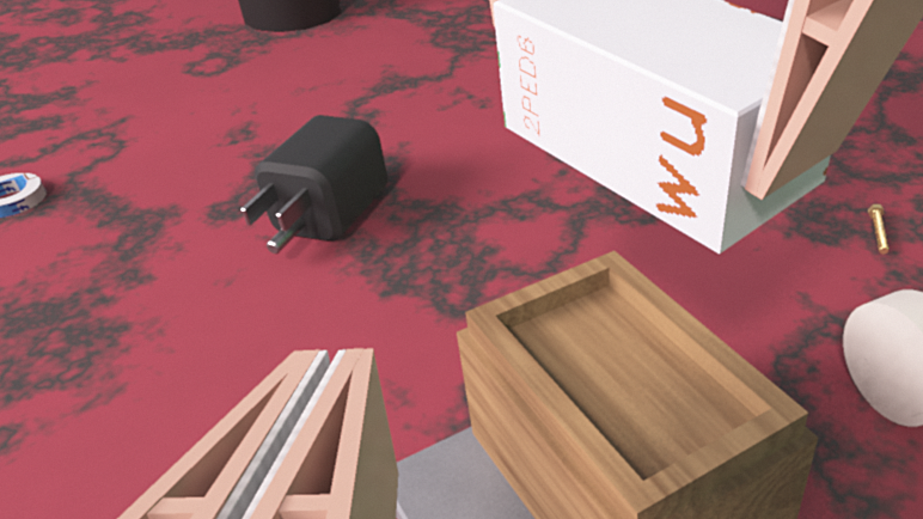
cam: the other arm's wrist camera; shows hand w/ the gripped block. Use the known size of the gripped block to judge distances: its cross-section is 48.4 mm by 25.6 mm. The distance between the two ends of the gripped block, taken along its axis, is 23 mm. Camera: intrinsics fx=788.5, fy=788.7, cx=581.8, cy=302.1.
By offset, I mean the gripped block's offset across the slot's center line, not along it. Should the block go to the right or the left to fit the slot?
It should go to the left.
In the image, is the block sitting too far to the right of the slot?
Yes
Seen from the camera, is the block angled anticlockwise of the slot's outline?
Yes
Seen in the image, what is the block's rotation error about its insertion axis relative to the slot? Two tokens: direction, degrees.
anticlockwise 9
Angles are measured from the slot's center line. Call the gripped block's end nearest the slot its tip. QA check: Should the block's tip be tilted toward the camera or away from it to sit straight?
The tip should be tilted 4° toward the camera.
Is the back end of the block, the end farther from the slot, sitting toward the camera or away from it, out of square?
Toward the camera
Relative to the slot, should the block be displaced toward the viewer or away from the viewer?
Toward the viewer
